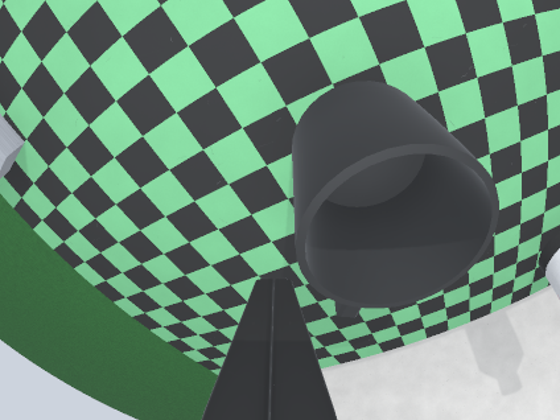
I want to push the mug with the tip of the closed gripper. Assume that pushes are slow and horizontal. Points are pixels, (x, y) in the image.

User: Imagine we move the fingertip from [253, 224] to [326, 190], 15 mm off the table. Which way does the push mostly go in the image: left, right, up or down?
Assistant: right

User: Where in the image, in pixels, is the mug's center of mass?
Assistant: [373, 189]

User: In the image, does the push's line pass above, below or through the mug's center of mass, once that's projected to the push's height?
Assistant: Through it

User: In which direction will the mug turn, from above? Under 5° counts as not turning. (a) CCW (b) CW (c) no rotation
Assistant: c
